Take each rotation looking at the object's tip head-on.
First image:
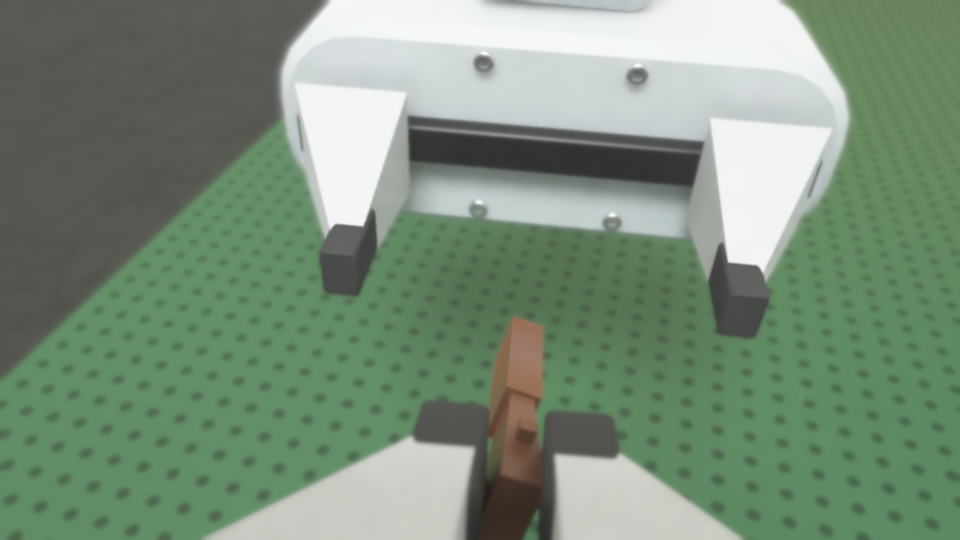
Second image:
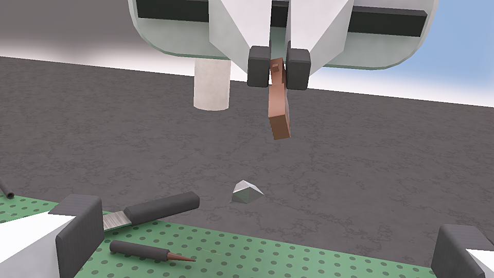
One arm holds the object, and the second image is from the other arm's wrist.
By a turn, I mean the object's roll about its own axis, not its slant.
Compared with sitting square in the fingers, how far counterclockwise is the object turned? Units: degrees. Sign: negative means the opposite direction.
+17
